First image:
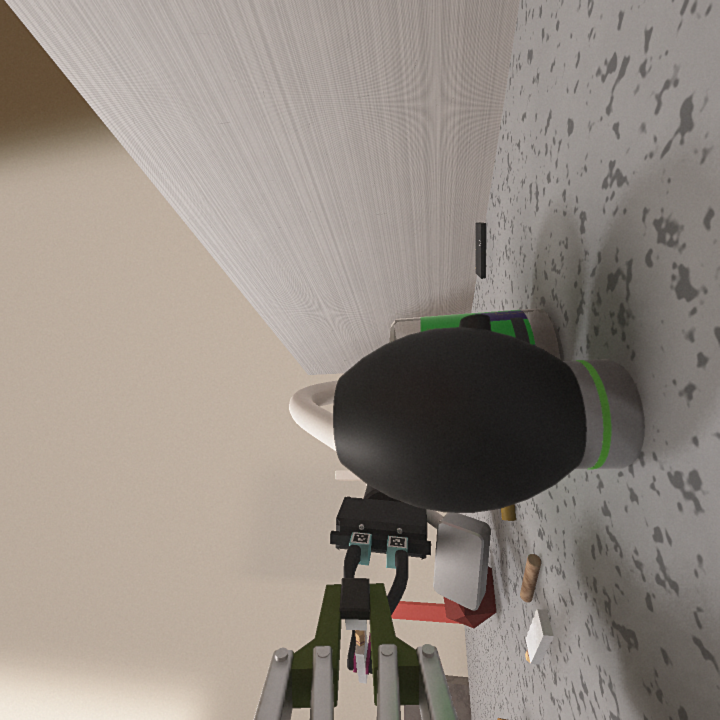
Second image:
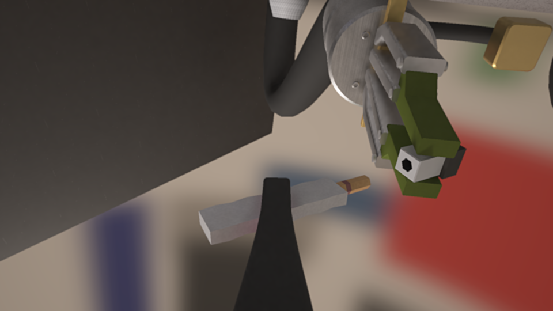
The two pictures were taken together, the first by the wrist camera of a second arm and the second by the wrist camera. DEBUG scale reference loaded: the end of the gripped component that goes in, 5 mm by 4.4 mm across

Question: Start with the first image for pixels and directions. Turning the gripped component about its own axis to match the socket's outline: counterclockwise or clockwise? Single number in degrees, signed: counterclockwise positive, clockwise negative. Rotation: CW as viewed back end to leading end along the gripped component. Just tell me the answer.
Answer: -6
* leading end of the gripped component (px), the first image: (359, 630)
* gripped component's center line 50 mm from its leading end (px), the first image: (363, 666)
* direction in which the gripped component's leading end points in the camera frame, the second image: [0.89, -0.19, 0.42]
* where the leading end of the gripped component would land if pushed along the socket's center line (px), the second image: (413, 168)
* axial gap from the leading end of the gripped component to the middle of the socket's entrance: 23 mm
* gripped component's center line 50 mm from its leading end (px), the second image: (235, 218)
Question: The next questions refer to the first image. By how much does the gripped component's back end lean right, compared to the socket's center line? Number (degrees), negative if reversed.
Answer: 1
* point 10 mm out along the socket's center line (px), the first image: (357, 626)
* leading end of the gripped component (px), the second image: (366, 181)
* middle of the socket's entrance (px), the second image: (406, 165)
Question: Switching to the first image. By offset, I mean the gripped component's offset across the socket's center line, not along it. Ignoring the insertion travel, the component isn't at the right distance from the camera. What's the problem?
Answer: It's too far from the camera.
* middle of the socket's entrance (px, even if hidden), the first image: (357, 617)
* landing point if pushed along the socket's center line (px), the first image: (358, 610)
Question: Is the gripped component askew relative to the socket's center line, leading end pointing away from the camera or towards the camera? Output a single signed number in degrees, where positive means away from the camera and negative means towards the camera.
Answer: 0
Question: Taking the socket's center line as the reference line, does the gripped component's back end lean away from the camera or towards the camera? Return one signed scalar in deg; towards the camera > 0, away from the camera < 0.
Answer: 0
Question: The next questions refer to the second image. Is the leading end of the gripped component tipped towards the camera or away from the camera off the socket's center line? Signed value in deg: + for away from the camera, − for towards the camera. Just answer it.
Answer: 1
